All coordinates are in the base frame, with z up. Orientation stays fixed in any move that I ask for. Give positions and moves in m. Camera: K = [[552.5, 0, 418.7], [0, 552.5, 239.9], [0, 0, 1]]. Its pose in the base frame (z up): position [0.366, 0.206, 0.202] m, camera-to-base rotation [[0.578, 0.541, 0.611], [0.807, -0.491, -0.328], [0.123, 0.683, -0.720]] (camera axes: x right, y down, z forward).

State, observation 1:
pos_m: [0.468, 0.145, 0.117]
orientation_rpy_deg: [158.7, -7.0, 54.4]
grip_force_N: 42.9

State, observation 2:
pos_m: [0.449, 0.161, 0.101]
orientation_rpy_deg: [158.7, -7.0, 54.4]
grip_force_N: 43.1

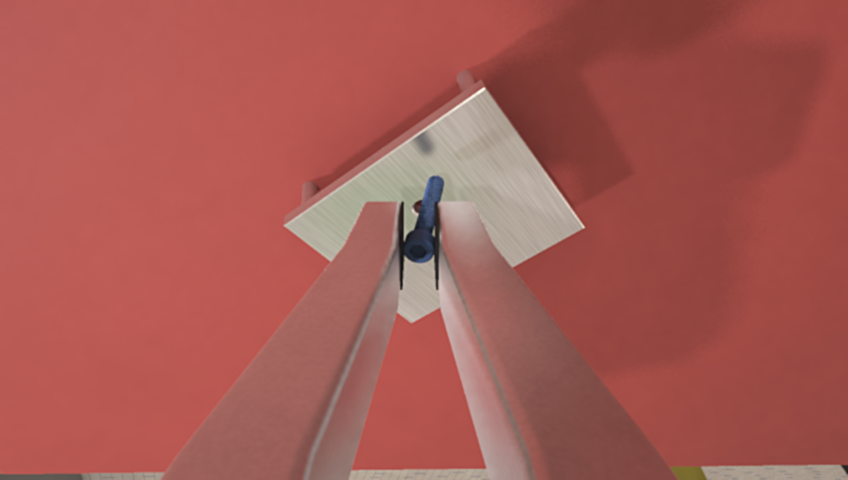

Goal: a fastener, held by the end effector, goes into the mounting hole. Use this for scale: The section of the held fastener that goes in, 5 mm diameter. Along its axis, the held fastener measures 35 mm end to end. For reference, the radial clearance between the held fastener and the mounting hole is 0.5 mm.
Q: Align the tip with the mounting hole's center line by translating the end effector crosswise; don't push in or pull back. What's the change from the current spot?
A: [0.012, -0.012, 0.000]
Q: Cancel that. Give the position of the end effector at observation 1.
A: [0.468, 0.145, 0.117]
